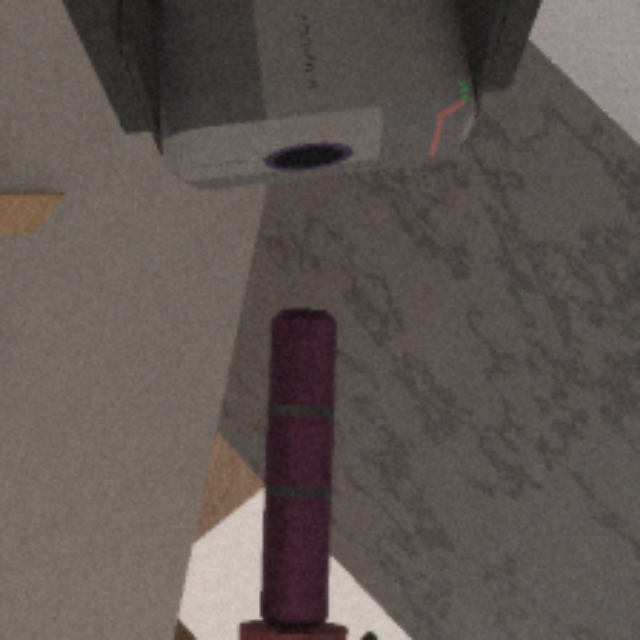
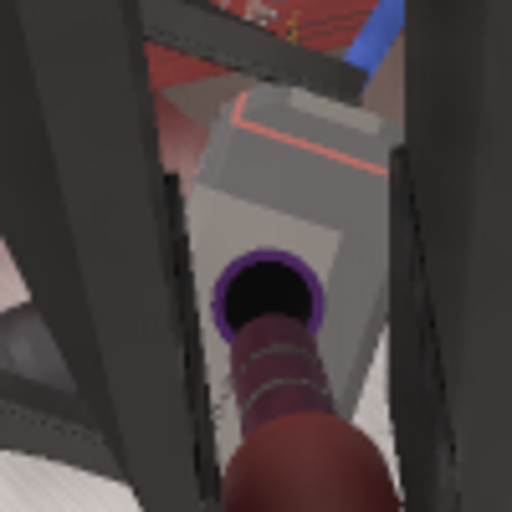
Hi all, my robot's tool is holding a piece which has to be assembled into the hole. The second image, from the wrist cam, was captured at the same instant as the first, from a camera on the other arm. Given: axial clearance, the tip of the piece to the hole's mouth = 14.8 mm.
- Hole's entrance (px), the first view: (308, 156)
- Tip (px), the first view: (304, 310)
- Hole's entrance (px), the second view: (268, 305)
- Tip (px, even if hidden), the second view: (273, 354)
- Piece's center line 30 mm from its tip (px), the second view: (306, 494)
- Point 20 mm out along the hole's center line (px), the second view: (276, 329)
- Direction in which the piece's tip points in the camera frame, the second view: [-0.10, -0.37, 0.92]
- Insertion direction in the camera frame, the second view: [-0.07, -0.21, 0.98]
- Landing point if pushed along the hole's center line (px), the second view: (266, 334)
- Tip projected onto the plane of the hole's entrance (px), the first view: (286, 161)
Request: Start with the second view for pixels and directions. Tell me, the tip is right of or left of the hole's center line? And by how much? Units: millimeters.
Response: Left, 0.1 mm
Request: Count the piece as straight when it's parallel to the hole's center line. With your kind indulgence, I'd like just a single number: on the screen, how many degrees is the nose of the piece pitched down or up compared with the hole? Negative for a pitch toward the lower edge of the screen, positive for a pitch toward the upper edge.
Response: +10°
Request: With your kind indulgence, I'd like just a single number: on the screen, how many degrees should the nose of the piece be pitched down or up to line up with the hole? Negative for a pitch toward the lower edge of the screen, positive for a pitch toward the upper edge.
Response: -10°
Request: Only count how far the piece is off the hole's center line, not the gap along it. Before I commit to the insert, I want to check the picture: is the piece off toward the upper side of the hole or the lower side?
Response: It's off toward the lower side in the picture.
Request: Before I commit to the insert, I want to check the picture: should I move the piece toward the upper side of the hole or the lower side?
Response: Move it toward the upper side in the picture.
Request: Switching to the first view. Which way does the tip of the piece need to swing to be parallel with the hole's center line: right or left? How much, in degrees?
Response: Left, 9 degrees
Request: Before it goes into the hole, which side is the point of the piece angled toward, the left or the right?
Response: It's angled toward the right.
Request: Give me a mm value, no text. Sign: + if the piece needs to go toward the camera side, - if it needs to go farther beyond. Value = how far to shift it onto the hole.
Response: 0.6
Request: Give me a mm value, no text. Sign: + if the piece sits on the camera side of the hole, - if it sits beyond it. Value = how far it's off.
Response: -0.6
